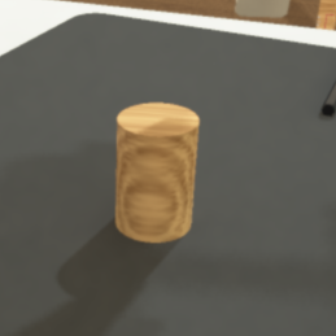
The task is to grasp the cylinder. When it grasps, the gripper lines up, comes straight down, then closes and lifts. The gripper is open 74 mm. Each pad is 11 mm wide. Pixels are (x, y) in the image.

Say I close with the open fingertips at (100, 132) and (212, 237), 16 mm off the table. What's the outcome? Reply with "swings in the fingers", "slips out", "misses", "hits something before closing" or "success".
success
